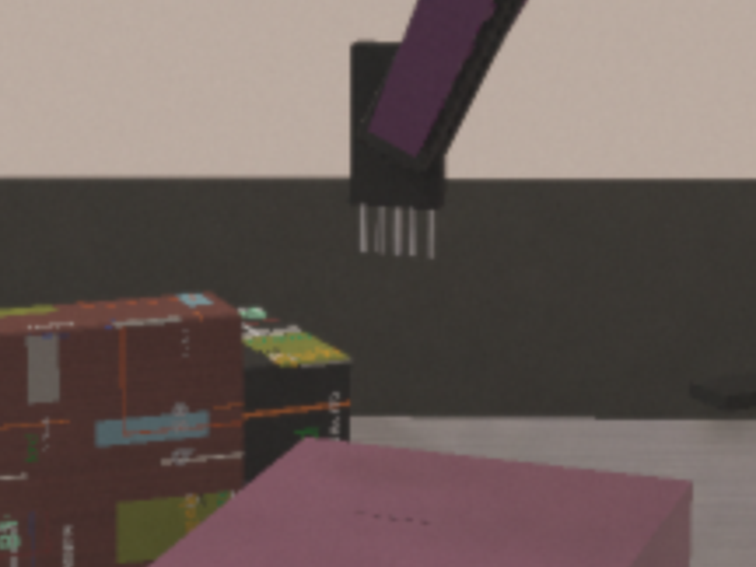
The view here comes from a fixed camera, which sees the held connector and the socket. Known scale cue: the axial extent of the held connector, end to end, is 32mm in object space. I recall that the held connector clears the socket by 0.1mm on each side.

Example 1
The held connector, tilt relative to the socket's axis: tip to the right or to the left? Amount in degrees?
0°
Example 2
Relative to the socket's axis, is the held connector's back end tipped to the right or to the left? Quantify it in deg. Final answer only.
0°
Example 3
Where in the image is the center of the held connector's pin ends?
(396, 253)
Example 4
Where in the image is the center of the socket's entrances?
(393, 517)
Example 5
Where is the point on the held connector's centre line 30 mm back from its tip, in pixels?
(398, 54)
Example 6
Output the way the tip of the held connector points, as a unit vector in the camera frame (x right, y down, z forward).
[0.02, 0.98, 0.19]
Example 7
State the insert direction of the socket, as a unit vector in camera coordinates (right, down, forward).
[0.01, 0.98, 0.19]
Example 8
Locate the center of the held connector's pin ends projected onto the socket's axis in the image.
(396, 253)
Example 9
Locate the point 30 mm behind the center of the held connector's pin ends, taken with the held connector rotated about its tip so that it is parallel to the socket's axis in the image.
(398, 54)
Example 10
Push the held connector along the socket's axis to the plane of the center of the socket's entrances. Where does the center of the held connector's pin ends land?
(393, 517)
